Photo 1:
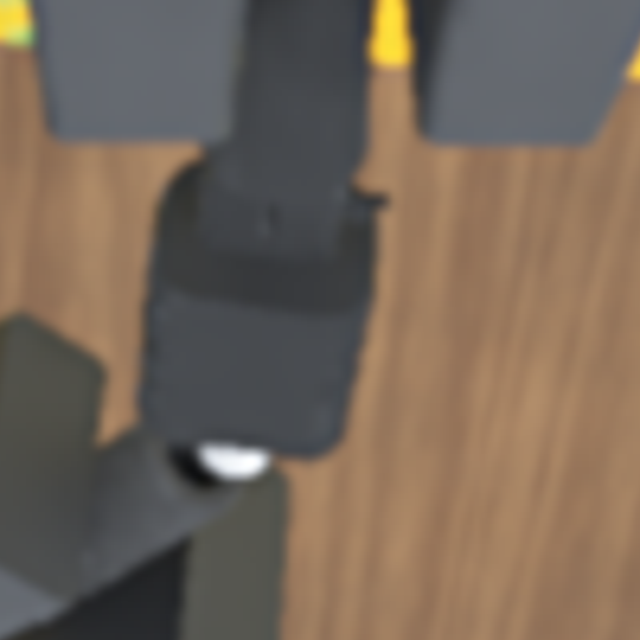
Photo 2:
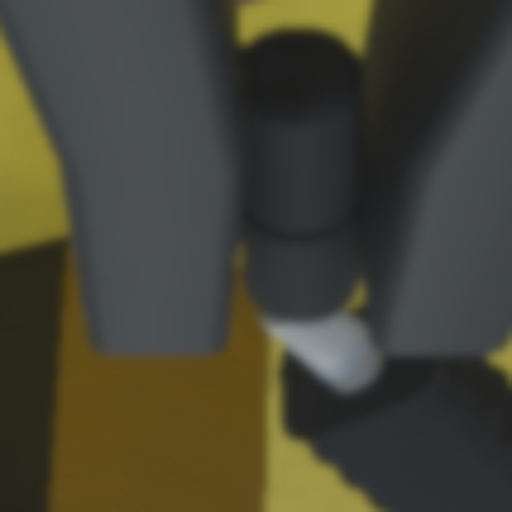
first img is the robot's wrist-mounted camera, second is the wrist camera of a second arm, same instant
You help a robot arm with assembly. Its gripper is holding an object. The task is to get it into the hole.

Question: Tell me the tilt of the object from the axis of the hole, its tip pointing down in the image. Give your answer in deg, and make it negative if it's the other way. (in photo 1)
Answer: +20

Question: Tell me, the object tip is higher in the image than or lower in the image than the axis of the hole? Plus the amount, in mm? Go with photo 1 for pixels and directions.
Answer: Lower, 0.8 mm

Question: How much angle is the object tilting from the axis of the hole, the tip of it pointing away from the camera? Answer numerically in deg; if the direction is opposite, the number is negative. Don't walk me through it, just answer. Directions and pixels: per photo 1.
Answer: +27
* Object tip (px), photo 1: (234, 442)
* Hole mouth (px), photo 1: (196, 453)
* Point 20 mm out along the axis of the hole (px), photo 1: (379, 335)
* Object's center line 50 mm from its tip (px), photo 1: (299, 25)
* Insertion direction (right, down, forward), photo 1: [-0.56, 0.53, 0.63]
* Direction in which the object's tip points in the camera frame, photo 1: [-0.02, 0.63, 0.78]
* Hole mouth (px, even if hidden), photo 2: (301, 279)
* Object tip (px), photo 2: (285, 299)
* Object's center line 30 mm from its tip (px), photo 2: (489, 485)
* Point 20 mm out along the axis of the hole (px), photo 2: (305, 418)
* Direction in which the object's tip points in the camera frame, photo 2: [-0.63, -0.55, -0.55]
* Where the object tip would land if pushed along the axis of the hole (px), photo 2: (285, 278)
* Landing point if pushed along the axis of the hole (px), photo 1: (210, 458)

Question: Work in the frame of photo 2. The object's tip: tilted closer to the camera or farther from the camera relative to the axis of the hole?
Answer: Farther
